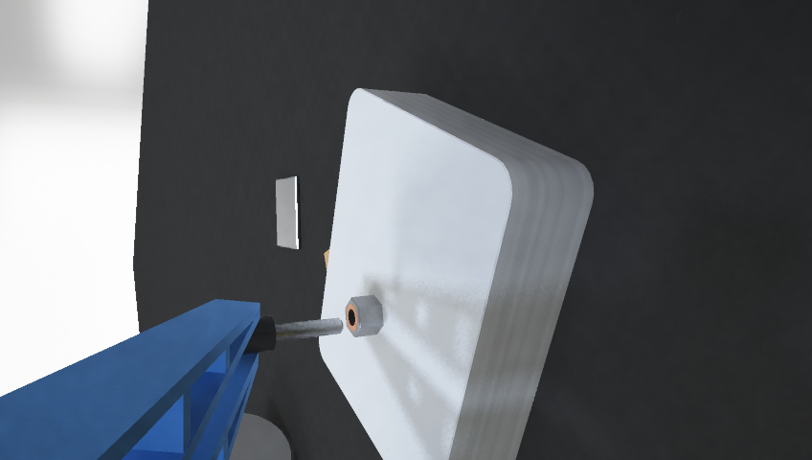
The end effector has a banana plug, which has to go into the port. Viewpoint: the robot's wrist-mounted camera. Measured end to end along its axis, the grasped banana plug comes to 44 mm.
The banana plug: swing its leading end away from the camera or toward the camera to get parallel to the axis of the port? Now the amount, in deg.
Toward, 2°
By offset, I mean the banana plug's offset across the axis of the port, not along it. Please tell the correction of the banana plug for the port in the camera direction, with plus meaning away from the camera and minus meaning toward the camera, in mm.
+10.9 mm
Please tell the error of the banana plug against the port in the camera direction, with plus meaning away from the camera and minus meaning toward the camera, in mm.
-10.9 mm
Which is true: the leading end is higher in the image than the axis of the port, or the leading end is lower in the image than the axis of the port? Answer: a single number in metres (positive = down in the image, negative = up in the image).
0.0017
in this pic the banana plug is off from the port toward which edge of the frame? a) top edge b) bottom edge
b
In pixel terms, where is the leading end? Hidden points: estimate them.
[341, 325]
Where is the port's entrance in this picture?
[351, 317]
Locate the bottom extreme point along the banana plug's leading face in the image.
[341, 331]
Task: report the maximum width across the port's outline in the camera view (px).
17 px
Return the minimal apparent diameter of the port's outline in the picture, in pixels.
7 px
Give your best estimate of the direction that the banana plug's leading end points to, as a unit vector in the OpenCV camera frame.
[0.86, -0.02, 0.51]
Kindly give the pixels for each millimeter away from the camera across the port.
1.4
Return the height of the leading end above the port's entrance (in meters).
0.0078 m
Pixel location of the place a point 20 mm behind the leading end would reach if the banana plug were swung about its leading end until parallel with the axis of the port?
[261, 335]
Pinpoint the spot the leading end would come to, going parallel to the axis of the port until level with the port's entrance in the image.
[369, 322]
